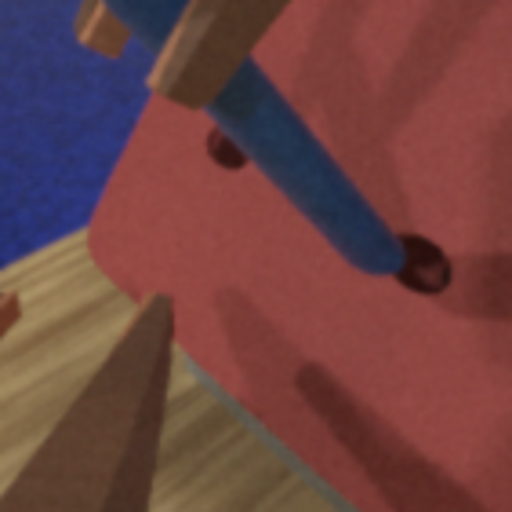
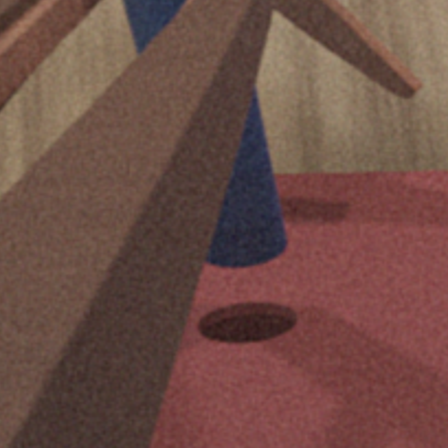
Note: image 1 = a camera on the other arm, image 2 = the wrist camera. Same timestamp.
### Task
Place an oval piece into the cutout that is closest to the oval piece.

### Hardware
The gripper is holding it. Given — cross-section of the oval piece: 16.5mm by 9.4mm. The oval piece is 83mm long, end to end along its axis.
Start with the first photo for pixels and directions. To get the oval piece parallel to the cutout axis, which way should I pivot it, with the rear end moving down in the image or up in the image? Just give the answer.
Down

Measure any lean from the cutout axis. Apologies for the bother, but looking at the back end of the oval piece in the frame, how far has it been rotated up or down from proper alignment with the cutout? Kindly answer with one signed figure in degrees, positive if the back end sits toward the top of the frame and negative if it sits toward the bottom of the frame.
+16°

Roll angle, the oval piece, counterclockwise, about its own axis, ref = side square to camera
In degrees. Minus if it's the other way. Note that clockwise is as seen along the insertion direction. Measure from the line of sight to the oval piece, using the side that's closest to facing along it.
12

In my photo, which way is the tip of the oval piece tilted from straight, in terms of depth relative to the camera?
Away from the camera

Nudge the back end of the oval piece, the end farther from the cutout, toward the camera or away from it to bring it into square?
Away from it

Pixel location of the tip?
(368,246)

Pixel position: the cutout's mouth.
(416,263)

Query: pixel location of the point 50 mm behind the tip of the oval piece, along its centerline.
(217,72)

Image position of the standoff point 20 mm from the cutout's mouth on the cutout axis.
(357,240)

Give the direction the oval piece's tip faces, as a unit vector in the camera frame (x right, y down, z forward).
[0.41, 0.47, 0.78]

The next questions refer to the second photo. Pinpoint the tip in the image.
(240,244)

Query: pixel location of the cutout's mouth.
(248,322)

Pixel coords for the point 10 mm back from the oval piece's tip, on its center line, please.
(231,207)

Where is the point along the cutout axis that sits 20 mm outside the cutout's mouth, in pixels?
(237,226)

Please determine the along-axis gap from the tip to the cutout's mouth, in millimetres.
16 mm

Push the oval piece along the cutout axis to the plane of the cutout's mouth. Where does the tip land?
(248,320)

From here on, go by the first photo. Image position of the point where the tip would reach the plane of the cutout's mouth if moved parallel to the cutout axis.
(415,264)

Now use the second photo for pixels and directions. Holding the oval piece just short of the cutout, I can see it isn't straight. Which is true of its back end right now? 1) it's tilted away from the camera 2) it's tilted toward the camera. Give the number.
2

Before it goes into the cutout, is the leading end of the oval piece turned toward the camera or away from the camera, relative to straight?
away
